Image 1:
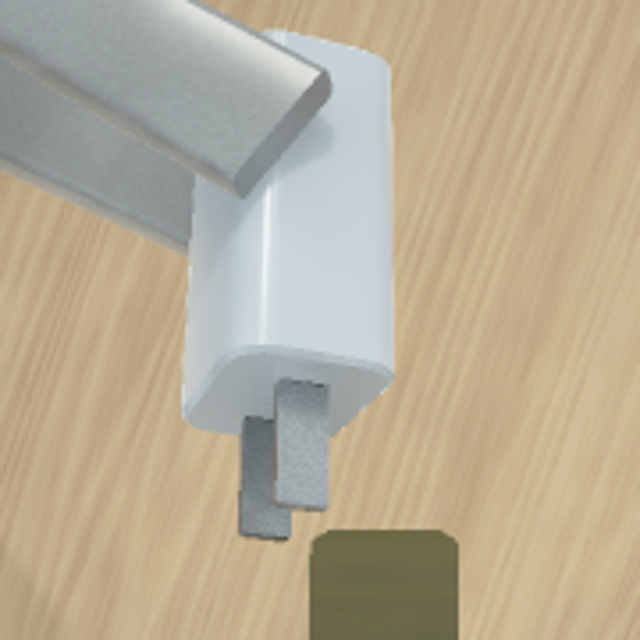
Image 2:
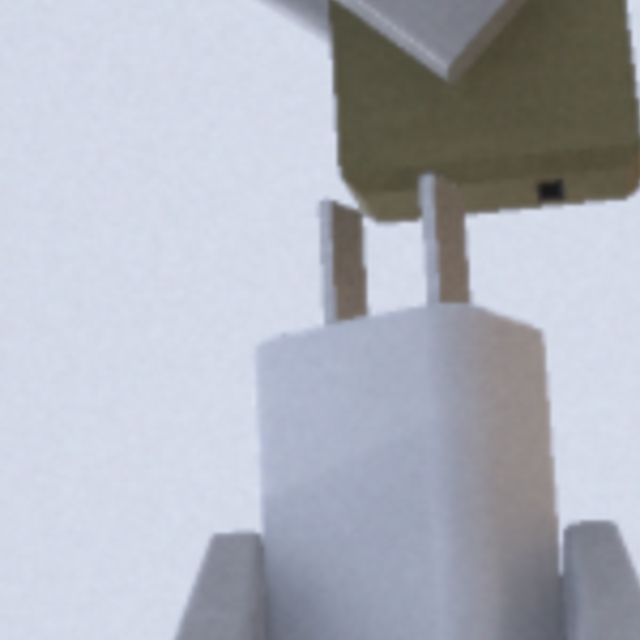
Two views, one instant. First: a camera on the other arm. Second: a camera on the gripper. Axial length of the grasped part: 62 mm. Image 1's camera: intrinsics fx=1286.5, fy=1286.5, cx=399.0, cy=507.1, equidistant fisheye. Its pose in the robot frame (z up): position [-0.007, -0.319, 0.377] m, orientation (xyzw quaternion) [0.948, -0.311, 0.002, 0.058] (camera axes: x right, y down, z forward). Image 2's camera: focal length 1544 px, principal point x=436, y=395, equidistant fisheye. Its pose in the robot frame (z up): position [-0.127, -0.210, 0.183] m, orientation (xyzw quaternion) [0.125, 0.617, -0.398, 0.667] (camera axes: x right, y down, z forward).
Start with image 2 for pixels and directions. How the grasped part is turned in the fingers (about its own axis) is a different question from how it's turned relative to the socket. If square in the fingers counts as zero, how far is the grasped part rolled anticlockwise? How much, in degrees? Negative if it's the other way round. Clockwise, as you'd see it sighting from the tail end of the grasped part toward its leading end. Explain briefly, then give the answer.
Across its leading end, its midline runs from x=335, y=206 to x=447, y=178
Square in the fingers, that would run from x=323, y=196 to x=457, y=188
So it's rolled about 31° anticlockwise
=> 31

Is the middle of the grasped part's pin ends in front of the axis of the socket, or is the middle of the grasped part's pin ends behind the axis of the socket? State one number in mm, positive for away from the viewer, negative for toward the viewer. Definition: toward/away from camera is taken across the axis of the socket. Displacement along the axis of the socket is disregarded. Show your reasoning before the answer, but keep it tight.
Image 2: leading end at x=390, y=192, socket at x=494, y=197
Image 1: leading end at x=281, y=524, socket at x=384, y=564
Let g be the gap along the axis, d the offset away from image 2's camera, and s the offset to the right in image 2
s ≈ -11.3 mm
In image 2 it looks -1.5 mm out along the axis: 0.96 g + 0.29 d + 0.01 s = -1.5
In image 1 it looks -12.1 mm across the axis (right is positive): 0.99 d + 0.11 s = -12.1
Solving: g = 1.9 mm, d = -11.0 mm
=> -11.0

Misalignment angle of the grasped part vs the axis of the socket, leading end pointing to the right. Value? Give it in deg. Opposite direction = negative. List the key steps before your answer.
Leading end at x=390, y=192
30 mm back along its center line: x=406, y=474
If it were straight, that would be at x=410, y=474
The difference has a component of 3.6 px to the left
At about 9.82 px/mm, that's 3.6 / 9.82 = 0.4 mm
Its tail end leans asin(0.4 / 30) = 1° that way, so its leading end points to the right
=> 1

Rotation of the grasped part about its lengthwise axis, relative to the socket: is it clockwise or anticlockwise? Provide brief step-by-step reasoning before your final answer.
Across its leading end, its midline runs from x=335, y=206 to x=447, y=178
Matched to the socket, that would run from x=324, y=199 to x=456, y=185
So it's rolled about 24° anticlockwise
=> Anticlockwise
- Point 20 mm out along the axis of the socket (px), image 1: x=384, y=415
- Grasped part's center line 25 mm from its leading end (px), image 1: x=285, y=332
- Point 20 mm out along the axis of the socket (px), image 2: x=509, y=371
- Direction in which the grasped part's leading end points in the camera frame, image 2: [-0.06, -0.98, 0.17]
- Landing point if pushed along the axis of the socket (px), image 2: x=388, y=175
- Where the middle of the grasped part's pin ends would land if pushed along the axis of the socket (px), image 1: x=281, y=539

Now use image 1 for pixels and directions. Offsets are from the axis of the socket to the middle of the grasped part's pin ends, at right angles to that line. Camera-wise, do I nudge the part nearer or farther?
farther
